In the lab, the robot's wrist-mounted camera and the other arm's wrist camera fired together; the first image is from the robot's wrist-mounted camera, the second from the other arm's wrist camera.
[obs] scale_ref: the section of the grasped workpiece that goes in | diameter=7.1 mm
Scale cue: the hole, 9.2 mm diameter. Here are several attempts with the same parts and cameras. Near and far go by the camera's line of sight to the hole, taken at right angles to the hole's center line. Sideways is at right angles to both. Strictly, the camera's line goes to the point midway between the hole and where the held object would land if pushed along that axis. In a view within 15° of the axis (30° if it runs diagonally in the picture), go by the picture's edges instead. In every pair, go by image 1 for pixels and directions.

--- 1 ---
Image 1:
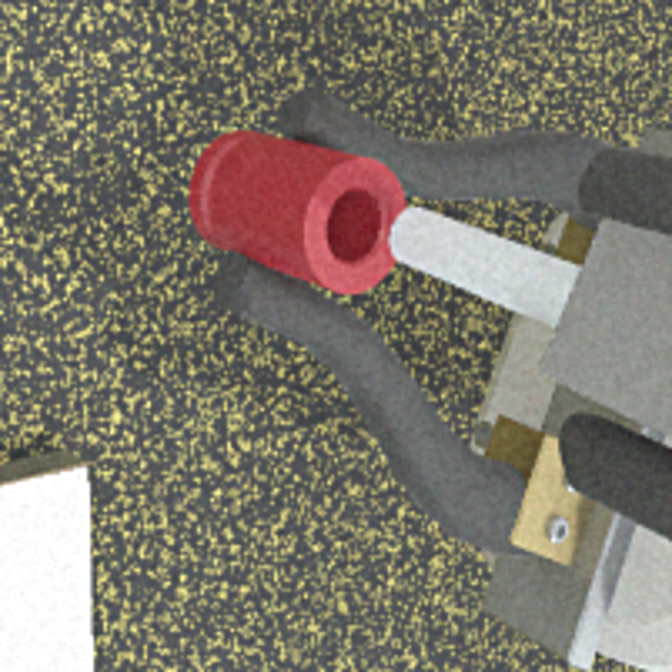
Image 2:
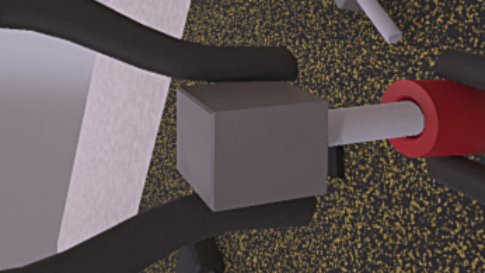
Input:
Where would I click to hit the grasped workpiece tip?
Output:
(407, 233)
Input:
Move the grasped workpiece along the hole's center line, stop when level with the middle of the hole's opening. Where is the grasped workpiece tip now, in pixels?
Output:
(387, 227)

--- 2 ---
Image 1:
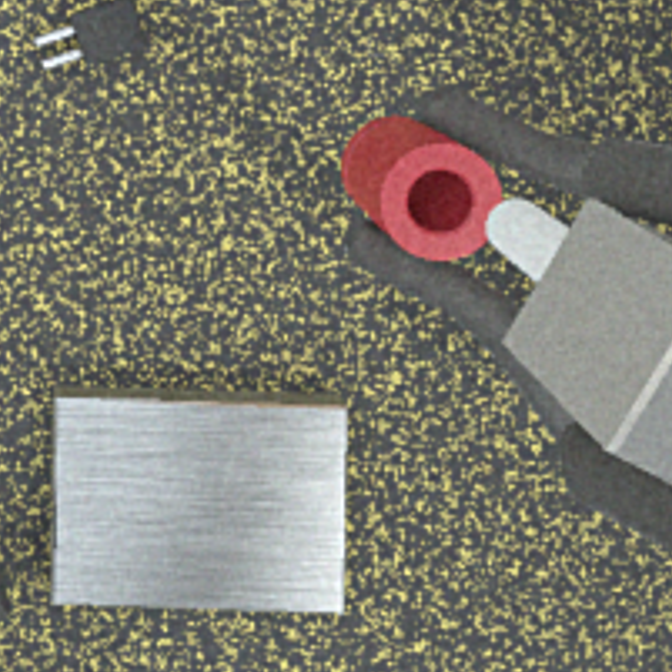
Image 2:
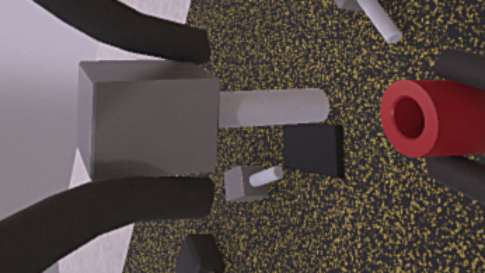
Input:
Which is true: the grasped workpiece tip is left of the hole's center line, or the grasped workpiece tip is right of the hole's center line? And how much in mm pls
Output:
1.3 mm right
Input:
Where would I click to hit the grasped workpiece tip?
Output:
(513, 225)
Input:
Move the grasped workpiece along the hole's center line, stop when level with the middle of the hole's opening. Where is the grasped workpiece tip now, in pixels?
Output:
(450, 182)

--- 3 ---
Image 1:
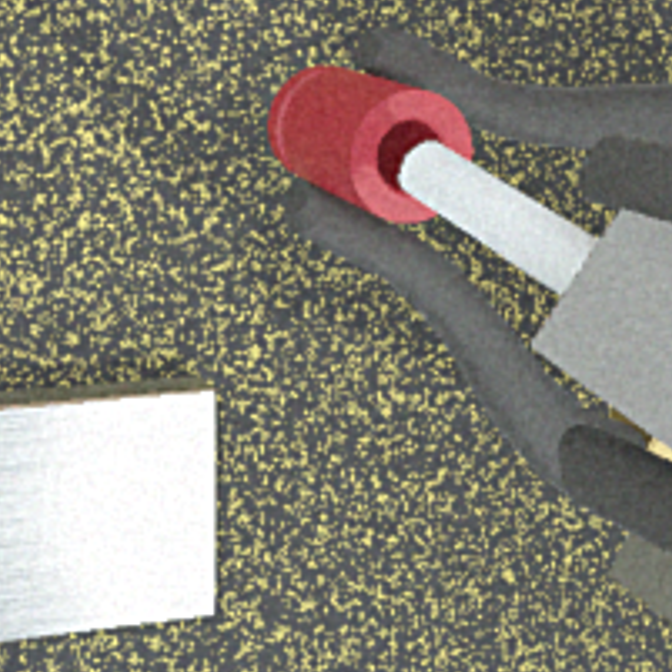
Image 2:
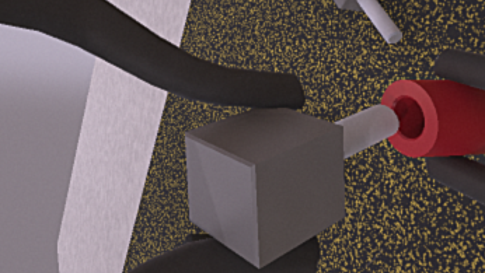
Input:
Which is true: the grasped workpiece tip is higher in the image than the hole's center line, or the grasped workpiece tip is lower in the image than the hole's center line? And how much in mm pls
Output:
0.6 mm lower
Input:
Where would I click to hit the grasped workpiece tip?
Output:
(418, 165)
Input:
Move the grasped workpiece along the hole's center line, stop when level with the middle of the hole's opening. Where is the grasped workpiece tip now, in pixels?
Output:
(398, 157)

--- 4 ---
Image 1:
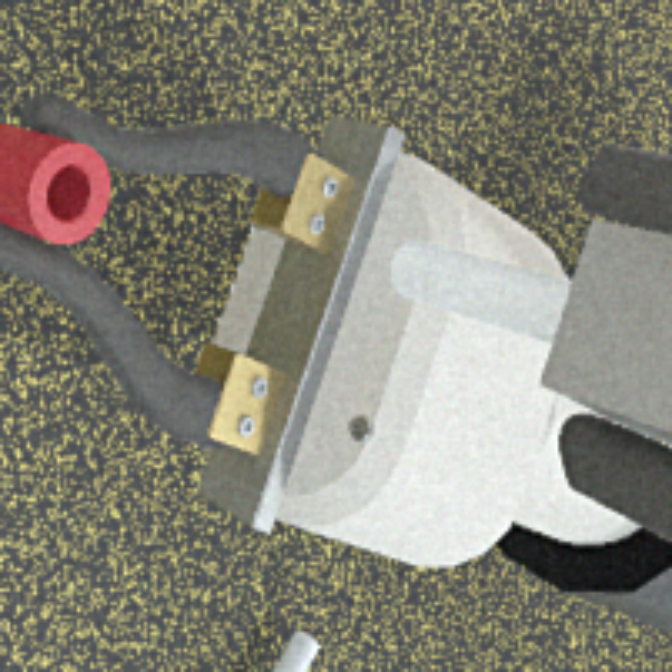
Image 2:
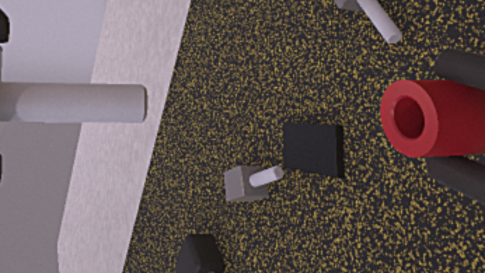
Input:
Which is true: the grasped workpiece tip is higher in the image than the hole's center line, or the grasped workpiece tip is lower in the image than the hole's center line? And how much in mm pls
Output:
4.1 mm higher
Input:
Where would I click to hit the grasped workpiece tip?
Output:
(408, 267)
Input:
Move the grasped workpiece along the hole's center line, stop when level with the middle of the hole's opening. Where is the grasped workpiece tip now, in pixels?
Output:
(89, 173)
